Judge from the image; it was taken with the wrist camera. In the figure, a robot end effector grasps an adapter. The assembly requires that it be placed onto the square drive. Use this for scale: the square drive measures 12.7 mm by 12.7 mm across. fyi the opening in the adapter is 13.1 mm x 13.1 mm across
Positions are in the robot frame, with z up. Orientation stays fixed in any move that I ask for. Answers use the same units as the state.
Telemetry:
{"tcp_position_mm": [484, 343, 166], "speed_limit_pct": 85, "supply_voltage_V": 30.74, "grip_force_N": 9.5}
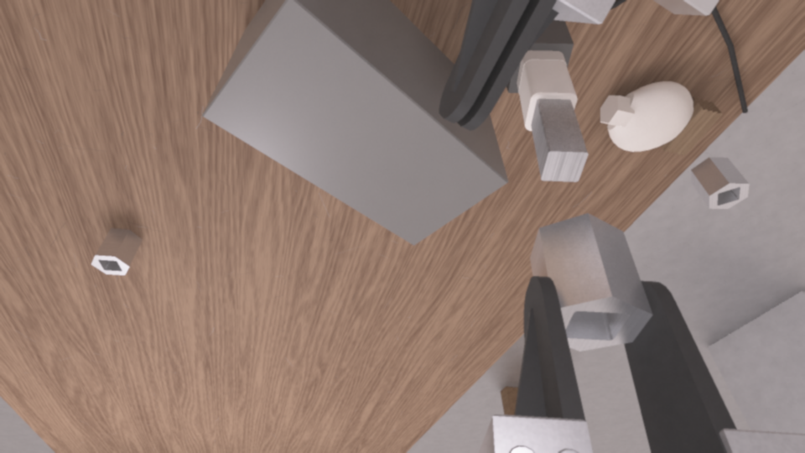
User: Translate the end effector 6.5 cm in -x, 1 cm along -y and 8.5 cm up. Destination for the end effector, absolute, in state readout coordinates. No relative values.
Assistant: [419, 333, 251]
